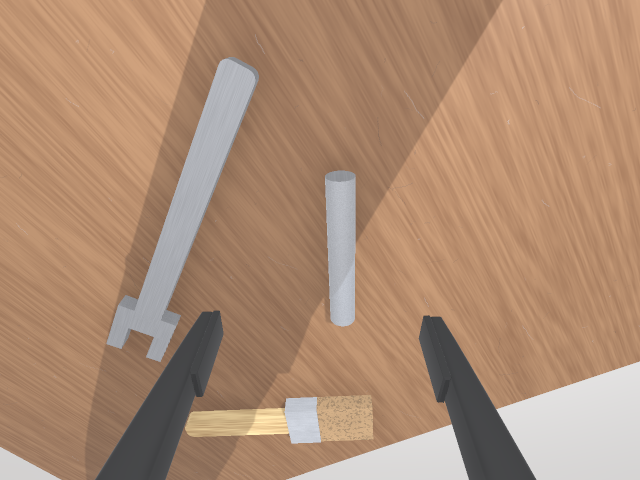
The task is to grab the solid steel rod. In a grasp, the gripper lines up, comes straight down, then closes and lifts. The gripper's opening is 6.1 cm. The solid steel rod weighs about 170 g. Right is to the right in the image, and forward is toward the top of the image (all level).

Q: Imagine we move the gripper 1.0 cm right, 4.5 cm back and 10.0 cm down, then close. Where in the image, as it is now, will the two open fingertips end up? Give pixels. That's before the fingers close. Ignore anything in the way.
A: [289, 260] and [391, 263]

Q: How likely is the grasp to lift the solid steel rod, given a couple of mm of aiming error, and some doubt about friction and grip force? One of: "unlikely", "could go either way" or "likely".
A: could go either way

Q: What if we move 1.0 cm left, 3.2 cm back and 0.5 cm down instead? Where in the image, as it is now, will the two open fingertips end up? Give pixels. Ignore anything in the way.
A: [208, 376] and [376, 380]

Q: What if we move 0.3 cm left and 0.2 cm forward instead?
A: [210, 316] and [410, 320]

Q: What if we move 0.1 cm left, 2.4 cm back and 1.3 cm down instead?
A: [236, 345] and [400, 349]

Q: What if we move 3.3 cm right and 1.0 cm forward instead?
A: [330, 297] and [539, 302]

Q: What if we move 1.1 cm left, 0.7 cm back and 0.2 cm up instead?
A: [188, 341] and [382, 346]

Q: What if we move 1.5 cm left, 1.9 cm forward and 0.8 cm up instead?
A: [147, 288] and [378, 293]

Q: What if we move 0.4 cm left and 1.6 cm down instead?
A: [221, 288] and [398, 292]

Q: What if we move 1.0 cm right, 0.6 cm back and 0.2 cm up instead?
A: [254, 340] and [450, 345]
